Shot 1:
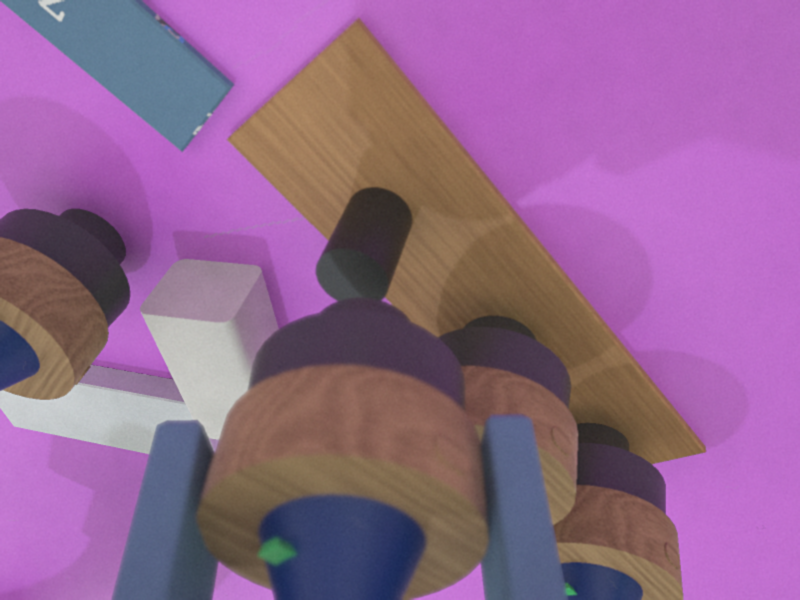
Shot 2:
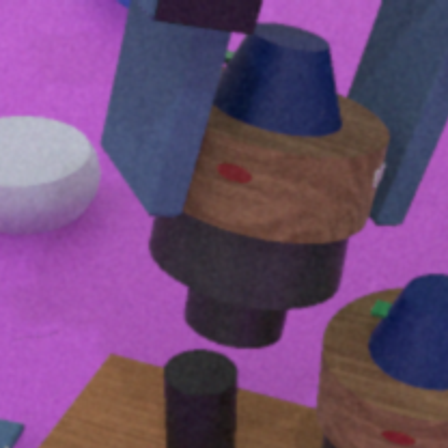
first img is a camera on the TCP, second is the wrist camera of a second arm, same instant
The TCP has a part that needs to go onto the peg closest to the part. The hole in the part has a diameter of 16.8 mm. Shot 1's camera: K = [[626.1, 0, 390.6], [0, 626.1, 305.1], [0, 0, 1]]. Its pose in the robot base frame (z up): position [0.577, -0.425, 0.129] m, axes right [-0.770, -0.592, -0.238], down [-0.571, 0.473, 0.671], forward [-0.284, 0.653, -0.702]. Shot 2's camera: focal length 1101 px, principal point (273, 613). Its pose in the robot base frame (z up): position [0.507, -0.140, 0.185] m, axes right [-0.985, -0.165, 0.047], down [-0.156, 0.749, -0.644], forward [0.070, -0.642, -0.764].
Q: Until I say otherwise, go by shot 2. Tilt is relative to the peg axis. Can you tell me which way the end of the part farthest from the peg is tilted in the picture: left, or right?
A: Right
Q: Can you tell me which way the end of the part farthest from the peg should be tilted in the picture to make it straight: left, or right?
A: Left
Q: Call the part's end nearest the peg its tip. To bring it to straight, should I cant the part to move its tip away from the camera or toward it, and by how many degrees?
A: Tip away from the camera, 7°
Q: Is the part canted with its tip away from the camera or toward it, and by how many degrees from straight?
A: Tip toward the camera, 7°
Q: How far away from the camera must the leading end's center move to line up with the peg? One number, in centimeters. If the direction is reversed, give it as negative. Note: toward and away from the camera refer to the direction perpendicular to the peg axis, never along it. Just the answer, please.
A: 0.02
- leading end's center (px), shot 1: (363, 336)
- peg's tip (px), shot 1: (351, 279)
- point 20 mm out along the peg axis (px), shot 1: (322, 344)
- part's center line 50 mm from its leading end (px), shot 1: (338, 576)
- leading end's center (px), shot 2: (233, 323)
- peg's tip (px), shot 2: (200, 371)
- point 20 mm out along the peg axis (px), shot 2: (200, 293)
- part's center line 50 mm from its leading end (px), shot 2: (282, 77)
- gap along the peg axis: 1.29 cm
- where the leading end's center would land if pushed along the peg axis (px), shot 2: (232, 373)
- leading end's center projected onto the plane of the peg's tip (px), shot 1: (379, 294)
